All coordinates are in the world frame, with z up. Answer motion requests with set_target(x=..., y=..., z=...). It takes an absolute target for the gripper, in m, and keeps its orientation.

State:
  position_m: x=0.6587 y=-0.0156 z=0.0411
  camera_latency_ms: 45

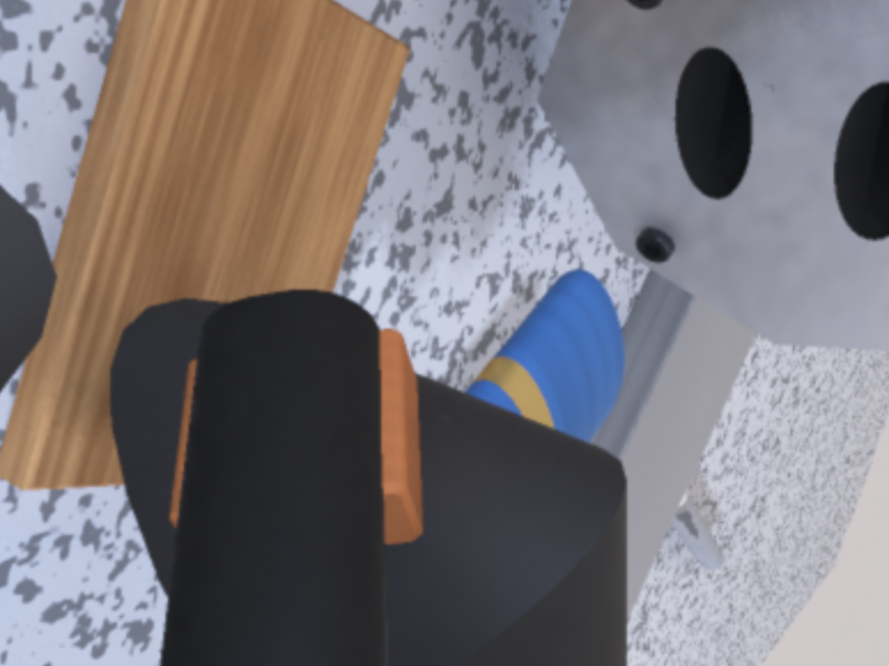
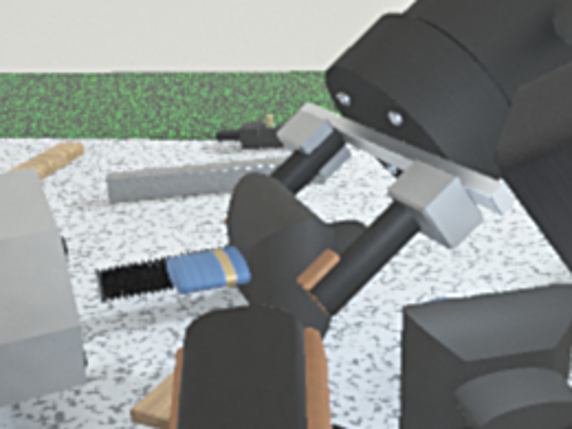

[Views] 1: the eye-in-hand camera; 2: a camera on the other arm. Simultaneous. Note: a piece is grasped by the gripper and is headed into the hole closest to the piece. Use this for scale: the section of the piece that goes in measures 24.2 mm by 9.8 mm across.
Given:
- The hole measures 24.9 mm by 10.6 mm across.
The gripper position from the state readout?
x=0.6587 y=-0.0156 z=0.0411
